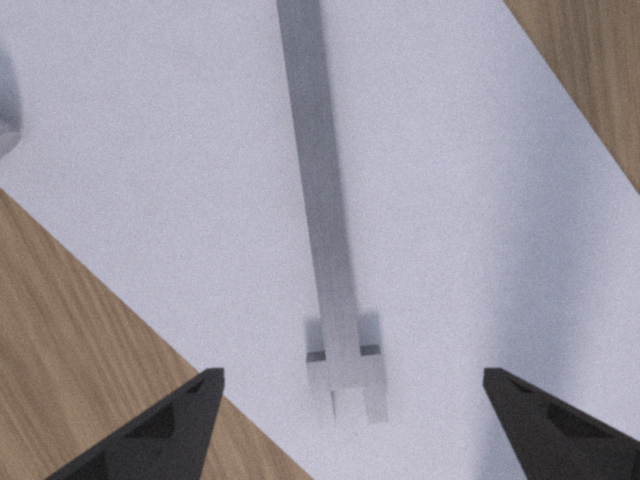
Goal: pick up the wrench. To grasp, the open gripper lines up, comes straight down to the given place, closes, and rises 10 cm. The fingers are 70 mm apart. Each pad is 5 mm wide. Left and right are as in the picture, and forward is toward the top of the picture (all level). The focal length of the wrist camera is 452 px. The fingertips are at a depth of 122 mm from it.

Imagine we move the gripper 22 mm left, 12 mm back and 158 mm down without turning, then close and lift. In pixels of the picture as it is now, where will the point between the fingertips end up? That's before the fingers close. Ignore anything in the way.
(297, 251)

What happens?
It's held firmly, and lifts cleanly.

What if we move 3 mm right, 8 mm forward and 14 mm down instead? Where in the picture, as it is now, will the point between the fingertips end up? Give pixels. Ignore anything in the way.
(359, 327)

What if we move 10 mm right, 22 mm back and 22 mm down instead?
(378, 398)

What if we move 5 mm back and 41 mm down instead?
(344, 326)

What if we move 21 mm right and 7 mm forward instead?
(432, 354)

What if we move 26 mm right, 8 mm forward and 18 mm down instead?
(435, 318)

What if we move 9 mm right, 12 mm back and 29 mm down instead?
(374, 361)

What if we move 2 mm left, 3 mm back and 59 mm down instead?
(338, 300)
